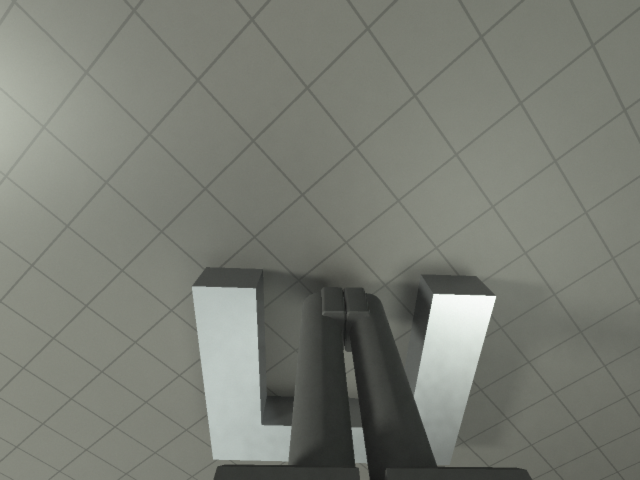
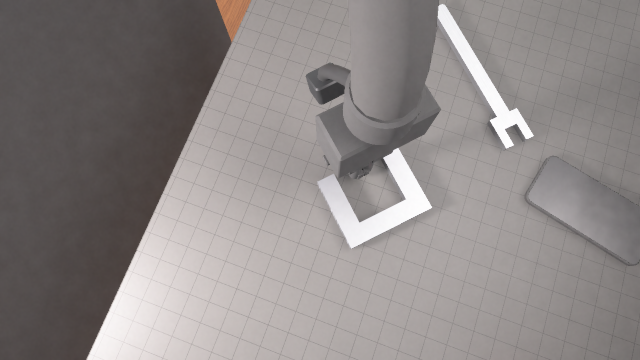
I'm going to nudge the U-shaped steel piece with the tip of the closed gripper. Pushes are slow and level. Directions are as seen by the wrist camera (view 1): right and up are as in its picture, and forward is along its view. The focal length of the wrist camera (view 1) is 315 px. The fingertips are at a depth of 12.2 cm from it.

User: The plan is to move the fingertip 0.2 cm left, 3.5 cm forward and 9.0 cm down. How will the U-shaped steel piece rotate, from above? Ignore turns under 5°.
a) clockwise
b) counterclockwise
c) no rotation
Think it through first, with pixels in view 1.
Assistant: The push goes from (342, 305) to (333, 472).
In view 1, it goes mostly down.
The center of mass is at (335, 388).
The push's line passes through the center of mass.
Pushing down, through the center of mass, slides it with almost no turn.
Answer: c

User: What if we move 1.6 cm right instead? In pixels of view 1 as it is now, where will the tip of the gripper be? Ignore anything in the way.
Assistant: (383, 305)

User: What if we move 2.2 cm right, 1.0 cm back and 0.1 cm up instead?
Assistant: (405, 309)

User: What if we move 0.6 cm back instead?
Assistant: (343, 308)
